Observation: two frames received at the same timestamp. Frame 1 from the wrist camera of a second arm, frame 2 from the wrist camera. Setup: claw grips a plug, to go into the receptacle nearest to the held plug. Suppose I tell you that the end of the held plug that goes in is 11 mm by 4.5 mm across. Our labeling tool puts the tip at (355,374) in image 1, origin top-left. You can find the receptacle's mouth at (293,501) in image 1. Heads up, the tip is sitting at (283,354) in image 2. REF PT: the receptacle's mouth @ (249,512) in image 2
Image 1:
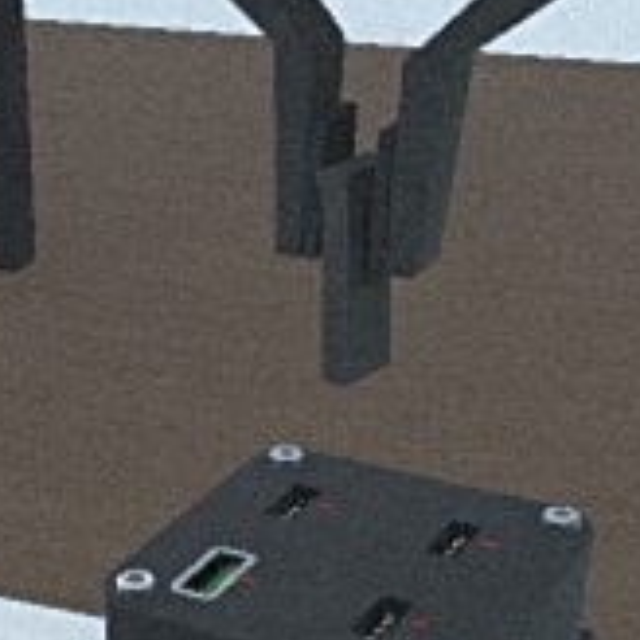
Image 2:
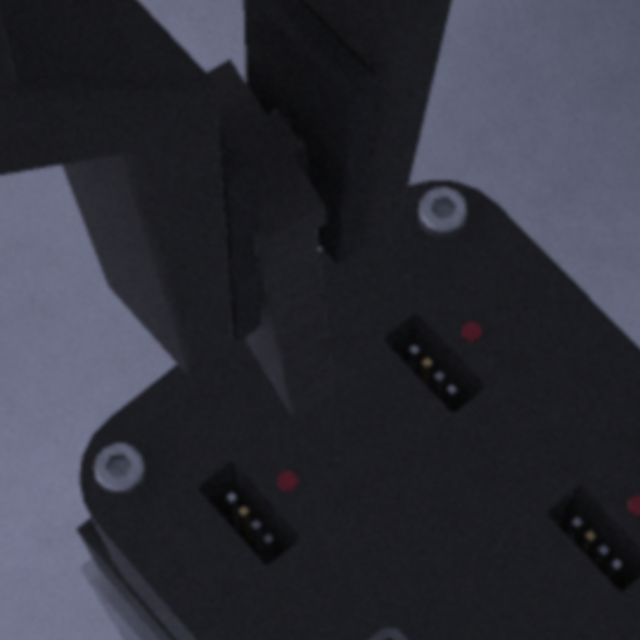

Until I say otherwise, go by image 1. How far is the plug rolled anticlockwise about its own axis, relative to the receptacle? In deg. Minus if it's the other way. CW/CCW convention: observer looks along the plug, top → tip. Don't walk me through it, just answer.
-11
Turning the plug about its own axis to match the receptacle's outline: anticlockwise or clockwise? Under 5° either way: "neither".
anticlockwise
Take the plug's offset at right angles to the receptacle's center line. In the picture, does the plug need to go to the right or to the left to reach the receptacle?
It needs to go to the left.
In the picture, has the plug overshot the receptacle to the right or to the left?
It has overshot to the right.
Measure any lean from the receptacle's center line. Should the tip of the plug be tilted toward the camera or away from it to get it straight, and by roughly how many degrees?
Away from the camera, 3°
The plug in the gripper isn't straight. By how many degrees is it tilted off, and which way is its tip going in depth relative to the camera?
3°, tip toward the camera
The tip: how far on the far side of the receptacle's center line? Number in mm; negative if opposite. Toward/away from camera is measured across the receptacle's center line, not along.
-0.5
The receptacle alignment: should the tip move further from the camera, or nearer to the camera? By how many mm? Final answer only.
further, 0.5 mm
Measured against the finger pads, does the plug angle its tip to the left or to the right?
right
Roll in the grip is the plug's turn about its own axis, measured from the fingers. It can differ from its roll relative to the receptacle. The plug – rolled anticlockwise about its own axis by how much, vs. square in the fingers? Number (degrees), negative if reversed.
-11
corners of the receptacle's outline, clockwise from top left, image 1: (262,512), (295,483), (324,490), (291,520)
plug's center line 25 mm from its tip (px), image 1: (357,198)
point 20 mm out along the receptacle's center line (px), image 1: (298,376)
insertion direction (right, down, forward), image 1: [0.02, 0.84, 0.54]
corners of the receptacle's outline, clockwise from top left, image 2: (196,487), (232,459), (302,538), (266,567)
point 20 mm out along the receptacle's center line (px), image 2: (238,434)
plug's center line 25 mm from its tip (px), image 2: (251,192)
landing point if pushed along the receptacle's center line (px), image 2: (288,447)
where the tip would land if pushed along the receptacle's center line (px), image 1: (348,505)
